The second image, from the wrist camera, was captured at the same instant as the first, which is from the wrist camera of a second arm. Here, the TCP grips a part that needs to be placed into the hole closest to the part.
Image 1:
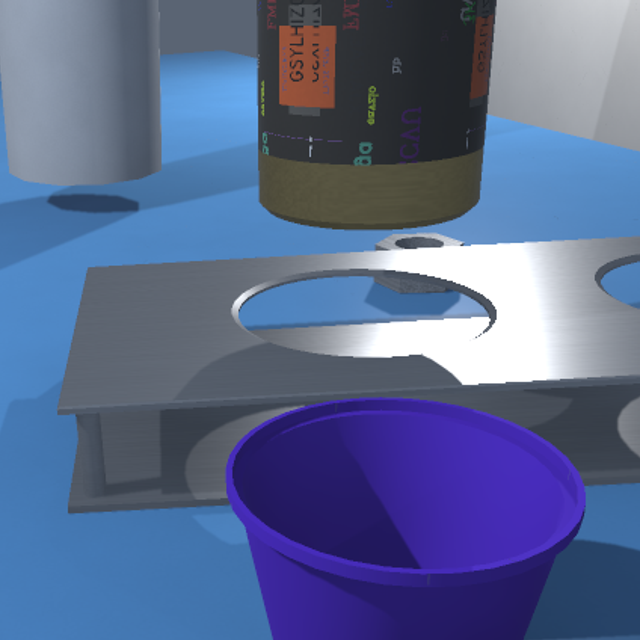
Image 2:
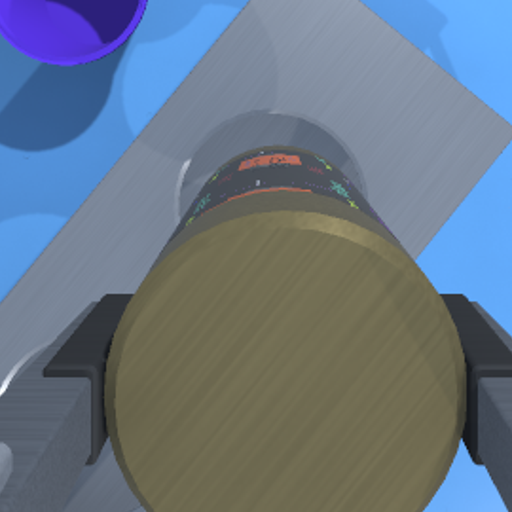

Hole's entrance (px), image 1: [360, 307]
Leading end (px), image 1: [366, 204]
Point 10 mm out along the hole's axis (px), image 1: [362, 268]
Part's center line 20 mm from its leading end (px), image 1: [369, 119]
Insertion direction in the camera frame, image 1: [0.05, 0.92, 0.39]
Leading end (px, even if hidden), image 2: [278, 233]
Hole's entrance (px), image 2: [271, 206]
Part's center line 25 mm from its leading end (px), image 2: [279, 257]
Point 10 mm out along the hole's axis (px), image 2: [271, 212]
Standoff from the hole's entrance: 25 mm
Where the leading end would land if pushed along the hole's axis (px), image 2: [277, 216]
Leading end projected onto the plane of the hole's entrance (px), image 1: [363, 302]
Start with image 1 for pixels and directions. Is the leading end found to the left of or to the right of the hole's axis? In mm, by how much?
1 mm right
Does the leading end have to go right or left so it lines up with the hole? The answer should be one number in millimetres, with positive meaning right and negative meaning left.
-1
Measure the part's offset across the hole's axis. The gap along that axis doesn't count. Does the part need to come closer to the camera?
Yes.
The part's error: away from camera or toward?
Away from the camera.
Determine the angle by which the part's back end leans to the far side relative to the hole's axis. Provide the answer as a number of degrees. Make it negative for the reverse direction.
0
